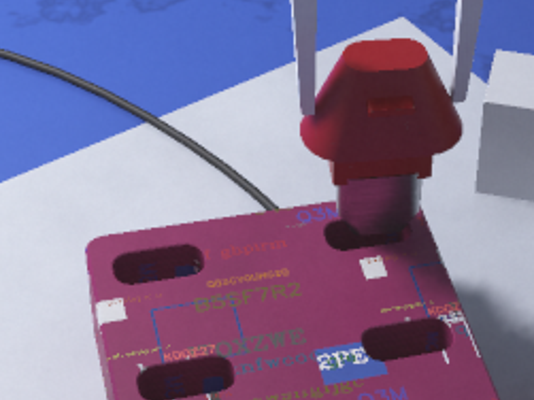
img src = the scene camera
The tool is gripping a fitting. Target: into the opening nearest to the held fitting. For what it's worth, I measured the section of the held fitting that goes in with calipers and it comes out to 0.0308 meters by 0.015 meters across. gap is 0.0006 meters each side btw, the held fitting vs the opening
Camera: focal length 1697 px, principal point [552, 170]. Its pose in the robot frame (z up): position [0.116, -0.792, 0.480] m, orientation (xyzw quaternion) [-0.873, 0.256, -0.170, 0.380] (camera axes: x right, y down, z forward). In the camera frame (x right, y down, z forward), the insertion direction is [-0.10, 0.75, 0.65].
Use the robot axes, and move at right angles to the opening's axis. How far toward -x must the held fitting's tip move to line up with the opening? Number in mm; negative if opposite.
5
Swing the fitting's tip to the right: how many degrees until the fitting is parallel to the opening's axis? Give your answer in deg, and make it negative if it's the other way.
0.0
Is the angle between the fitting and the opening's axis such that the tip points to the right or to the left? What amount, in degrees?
0.0°
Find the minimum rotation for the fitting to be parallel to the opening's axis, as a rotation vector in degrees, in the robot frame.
[-2, 1, 0]
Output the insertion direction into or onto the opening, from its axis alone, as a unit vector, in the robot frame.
[0.00, 0.00, -1.00]
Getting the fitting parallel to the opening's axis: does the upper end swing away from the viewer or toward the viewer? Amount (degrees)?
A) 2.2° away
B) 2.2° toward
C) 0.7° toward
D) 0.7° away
A
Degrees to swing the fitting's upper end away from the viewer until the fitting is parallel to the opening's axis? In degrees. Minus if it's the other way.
2.2
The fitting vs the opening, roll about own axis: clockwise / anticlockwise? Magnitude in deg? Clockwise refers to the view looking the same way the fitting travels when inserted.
5.4° clockwise
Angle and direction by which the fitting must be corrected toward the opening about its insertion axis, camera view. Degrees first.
5.4° counterclockwise
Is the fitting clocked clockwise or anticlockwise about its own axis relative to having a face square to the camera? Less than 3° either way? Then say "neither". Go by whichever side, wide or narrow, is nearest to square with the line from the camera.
anticlockwise
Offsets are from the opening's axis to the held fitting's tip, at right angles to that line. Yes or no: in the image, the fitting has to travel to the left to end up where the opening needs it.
Yes
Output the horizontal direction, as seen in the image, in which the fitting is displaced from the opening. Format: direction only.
right
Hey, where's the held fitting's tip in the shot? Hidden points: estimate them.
[377, 224]
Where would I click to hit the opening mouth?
[367, 230]
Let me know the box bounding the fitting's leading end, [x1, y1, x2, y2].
[349, 212, 405, 235]
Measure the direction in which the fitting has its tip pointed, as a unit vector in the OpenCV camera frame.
[-0.10, 0.72, 0.68]
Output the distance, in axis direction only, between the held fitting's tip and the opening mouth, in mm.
0
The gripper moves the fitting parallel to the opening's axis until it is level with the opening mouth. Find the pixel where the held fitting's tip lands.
[377, 224]
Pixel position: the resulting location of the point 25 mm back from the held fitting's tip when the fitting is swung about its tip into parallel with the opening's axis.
[379, 174]
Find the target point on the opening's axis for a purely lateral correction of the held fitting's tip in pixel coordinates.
[367, 230]
